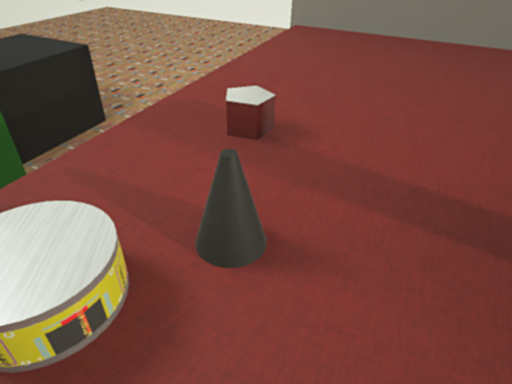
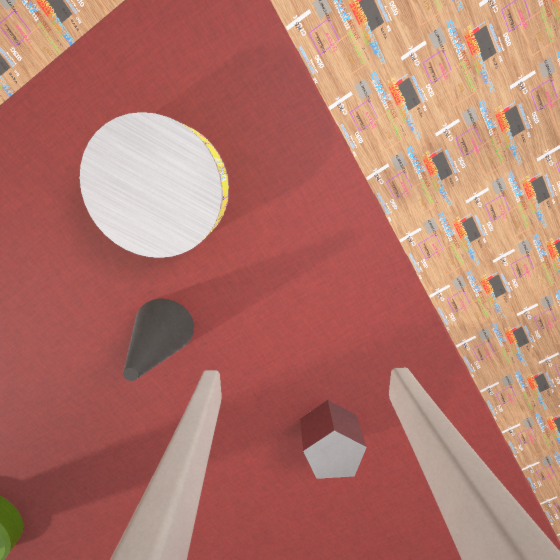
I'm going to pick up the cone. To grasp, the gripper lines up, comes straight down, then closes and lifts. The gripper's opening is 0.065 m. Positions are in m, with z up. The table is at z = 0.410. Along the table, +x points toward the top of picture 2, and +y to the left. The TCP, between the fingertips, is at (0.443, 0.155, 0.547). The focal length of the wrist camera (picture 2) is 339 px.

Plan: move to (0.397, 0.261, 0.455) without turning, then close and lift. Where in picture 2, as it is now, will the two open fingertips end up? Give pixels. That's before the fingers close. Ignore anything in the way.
(90, 360) and (186, 358)

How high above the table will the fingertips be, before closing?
0.045 m

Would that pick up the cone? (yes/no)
yes
